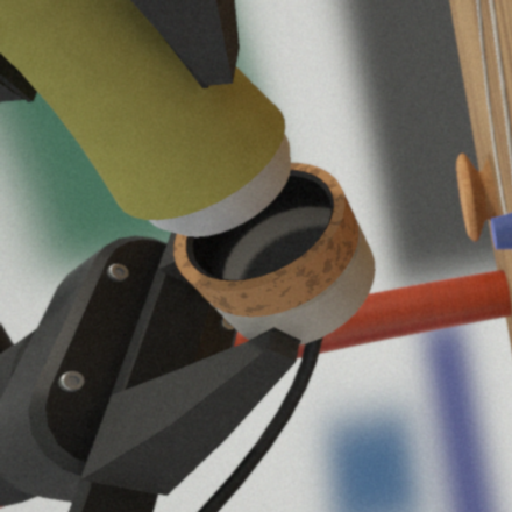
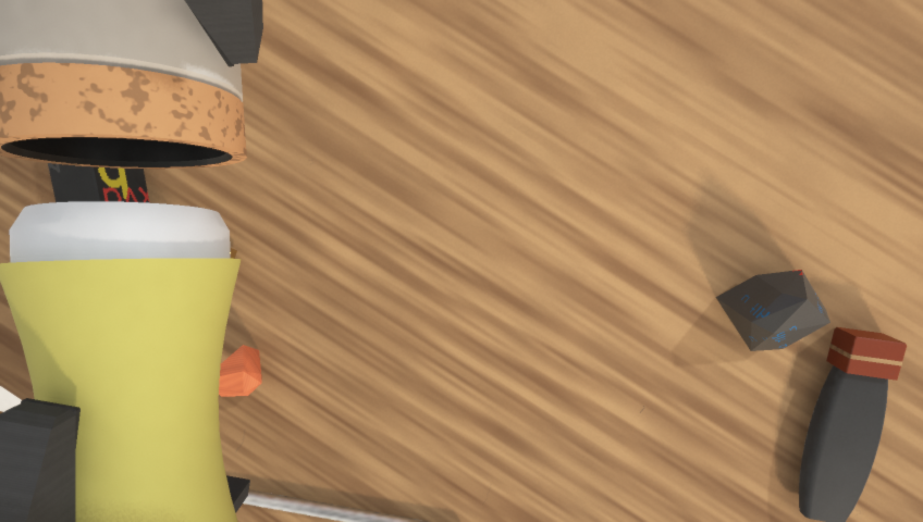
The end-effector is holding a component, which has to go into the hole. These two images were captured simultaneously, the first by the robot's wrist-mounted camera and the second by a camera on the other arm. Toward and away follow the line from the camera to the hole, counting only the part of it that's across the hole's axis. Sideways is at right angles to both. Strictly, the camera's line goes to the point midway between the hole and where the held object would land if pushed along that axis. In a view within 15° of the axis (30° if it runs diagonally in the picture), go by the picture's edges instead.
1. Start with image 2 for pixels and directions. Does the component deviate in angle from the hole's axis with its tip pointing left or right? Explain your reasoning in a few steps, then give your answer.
Tip at (130, 212)
50 mm back along its center line: (138, 505)
If it were straight, that would be at (153, 494)
The difference has a component of 15.9 px left
At about 7.05 px/mm, that's 15.9 / 7.05 = 2.3 mm
Its back end leans asin(2.3 / 50) = 3° that way, so its tip points right
So: right

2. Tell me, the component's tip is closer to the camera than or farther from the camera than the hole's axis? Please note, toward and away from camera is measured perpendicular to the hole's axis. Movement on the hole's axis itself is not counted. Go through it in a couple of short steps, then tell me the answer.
Image 2: tip at (130, 212), hole at (129, 154)
Image 1: tip at (227, 185), hole at (260, 220)
Let g be the gap along the axis, d the offset away from image 2's camera, and s the offset to the right in image 2
s ≈ -0.5 mm
In image 2 it looks 9.7 mm out along the axis: 0.99 g + 0.14 d = 9.7
In image 1 it looks 9.2 mm out along the axis: 0.79 g - 0.57 d + 0.24 s = 9.2
Solving: g = 10.1 mm, d = -2.3 mm
So: closer

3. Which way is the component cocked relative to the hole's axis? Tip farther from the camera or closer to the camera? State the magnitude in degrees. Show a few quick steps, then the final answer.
If it were straight, the component would be seen about 87° from end-on
It's seen about 84° from end-on
Its back end leans 87 - 84 = 3° closer to the camera, so its tip points farther from the camera
So: farther, 3 deg
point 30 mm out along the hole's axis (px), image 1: (179, 103)
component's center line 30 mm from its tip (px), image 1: (117, 50)
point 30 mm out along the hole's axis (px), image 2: (143, 324)
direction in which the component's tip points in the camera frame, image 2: [-0.04, -1.00, 0.01]
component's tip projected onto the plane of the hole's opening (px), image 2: (125, 152)
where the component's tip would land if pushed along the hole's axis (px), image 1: (251, 219)
